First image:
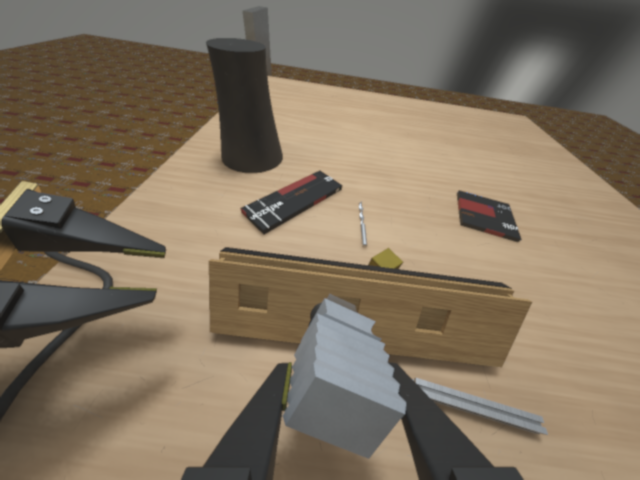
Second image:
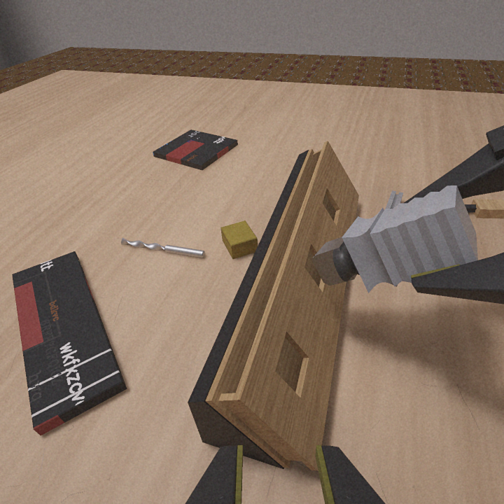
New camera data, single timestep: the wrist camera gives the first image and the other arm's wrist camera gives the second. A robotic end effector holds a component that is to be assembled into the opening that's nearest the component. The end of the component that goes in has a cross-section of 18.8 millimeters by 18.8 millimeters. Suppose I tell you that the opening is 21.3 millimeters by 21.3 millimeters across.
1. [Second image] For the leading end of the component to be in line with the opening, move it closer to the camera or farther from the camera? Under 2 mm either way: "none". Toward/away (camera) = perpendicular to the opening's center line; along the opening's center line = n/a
Farther
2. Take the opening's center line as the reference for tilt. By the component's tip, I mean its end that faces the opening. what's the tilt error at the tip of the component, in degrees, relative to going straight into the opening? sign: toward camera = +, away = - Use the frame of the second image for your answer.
-1.8°
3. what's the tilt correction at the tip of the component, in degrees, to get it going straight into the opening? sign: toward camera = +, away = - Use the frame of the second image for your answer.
+1.8°
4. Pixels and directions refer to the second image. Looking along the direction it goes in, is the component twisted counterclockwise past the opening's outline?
No.
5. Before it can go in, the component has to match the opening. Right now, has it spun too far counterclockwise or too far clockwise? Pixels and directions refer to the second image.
clockwise
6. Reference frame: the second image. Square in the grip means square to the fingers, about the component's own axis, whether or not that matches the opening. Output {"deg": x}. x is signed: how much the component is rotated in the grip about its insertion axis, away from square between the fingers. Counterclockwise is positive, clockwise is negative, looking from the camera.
{"deg": -26.2}
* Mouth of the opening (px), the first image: (343, 309)
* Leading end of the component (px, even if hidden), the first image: (335, 307)
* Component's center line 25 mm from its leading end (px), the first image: (337, 331)
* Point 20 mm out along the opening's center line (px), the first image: (346, 328)
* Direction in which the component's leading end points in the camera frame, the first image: [0.03, -0.25, 0.97]
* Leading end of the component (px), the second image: (321, 265)
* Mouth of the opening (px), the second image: (316, 267)
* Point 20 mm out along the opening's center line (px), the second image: (347, 258)
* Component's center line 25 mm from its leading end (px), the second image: (363, 252)
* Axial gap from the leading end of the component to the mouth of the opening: 8 mm
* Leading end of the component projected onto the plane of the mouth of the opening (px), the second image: (309, 268)
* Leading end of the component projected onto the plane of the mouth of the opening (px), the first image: (335, 301)
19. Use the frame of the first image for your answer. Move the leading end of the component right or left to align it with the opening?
Right
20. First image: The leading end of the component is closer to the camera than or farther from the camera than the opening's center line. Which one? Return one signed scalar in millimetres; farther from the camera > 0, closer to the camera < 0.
-8
